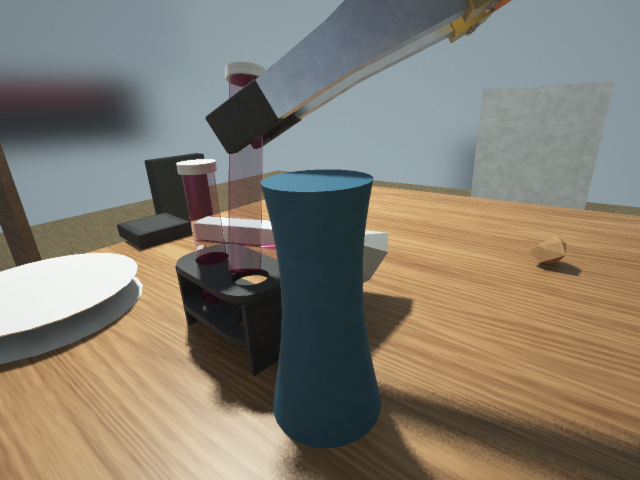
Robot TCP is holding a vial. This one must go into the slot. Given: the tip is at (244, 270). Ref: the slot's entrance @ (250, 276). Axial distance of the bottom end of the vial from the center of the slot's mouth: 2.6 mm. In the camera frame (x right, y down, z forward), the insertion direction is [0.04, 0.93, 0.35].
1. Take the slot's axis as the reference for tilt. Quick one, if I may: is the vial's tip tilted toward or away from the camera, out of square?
Toward
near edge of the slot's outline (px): (251, 284)
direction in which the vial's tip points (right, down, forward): [-0.03, 1.00, 0.08]
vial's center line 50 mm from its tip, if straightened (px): (231, 171)
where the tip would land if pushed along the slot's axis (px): (245, 275)
